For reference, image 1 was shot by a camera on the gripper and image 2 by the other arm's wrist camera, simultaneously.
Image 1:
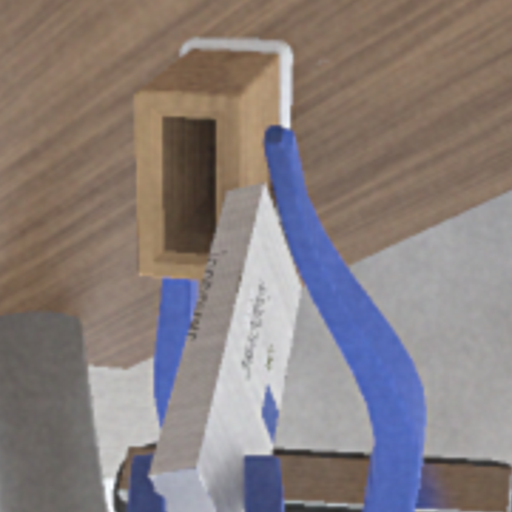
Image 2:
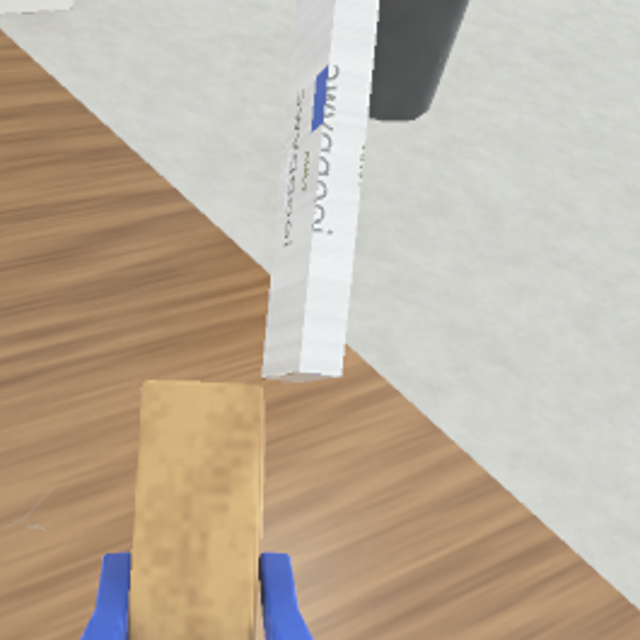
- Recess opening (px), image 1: [187, 189]
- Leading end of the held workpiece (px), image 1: [265, 239]
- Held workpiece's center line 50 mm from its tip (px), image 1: [220, 439]
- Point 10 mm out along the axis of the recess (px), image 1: [172, 206]
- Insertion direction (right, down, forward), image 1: [0.20, -0.46, 0.86]
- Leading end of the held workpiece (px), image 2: [299, 377]
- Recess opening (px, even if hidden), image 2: [208, 412]
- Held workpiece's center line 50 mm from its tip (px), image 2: [334, 18]
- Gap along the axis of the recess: 4 mm
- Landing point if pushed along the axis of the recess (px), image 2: [298, 402]
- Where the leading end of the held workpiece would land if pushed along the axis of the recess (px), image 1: [269, 232]
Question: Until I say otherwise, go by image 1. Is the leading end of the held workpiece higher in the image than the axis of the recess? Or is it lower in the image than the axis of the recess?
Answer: Lower
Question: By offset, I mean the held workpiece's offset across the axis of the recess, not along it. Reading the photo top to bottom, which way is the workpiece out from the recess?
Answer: Toward the bottom
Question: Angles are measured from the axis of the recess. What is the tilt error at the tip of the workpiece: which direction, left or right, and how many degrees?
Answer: Left, 3°
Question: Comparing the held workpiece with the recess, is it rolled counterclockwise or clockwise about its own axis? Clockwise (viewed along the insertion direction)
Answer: Counterclockwise
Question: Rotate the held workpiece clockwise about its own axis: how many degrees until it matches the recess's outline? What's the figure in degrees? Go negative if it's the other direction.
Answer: 17
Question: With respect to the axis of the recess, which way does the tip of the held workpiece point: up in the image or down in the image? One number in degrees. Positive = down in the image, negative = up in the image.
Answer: -14
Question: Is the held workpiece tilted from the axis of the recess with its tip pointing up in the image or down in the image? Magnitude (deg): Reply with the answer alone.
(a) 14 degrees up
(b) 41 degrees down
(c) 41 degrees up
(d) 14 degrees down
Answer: a
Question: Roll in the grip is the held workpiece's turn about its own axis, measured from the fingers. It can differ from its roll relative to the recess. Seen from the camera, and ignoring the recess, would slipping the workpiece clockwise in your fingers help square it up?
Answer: Yes
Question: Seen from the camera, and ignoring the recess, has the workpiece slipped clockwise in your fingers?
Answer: No
